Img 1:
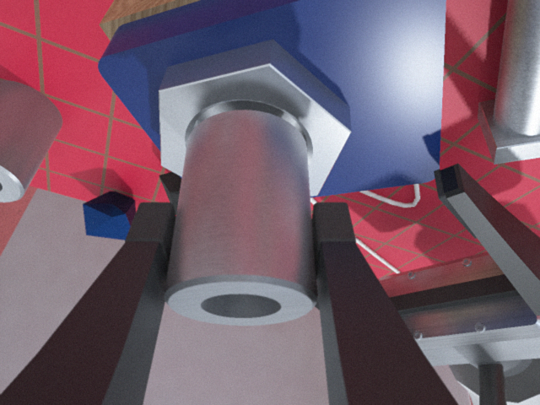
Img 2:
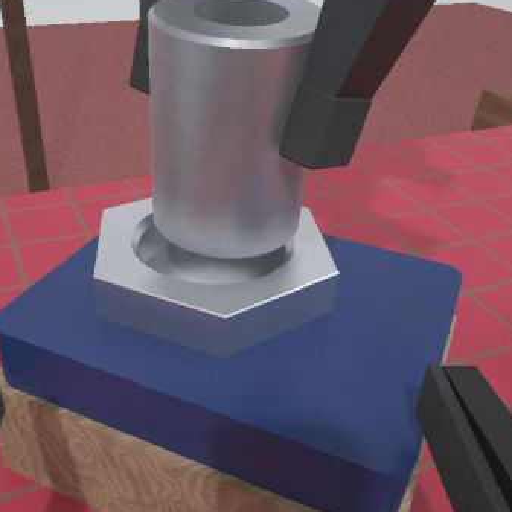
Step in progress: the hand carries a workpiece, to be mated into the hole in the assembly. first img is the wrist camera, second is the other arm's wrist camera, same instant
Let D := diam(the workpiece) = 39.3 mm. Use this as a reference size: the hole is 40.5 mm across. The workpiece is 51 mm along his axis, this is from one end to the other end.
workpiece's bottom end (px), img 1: x=247, y=153
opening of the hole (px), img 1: x=248, y=150
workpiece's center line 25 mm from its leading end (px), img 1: x=244, y=219
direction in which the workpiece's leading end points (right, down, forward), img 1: [0.00, -0.85, 0.53]
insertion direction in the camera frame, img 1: [0.07, -0.81, 0.58]
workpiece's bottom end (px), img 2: x=226, y=214
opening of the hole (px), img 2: x=212, y=238
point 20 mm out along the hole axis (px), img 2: x=215, y=168
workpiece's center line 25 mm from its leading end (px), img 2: x=232, y=126
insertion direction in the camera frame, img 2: [-0.03, 0.80, 0.60]
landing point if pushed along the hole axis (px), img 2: x=225, y=233
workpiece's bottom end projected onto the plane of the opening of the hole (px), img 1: x=249, y=141
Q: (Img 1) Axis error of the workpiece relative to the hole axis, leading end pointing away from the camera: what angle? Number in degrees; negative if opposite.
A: -3
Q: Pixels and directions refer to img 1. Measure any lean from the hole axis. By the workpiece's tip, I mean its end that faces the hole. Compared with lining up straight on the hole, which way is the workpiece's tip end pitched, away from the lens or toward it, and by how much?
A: Toward the lens, 3°
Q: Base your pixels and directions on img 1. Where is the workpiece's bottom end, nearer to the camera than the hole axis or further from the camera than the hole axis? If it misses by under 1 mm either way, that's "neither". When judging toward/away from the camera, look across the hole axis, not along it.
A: nearer
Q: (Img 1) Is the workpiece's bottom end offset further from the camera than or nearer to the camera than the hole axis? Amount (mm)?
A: nearer, 4.7 mm
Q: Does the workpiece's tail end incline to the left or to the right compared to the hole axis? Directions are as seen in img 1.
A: right
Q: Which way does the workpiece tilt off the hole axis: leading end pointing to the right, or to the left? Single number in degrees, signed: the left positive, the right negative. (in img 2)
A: 1
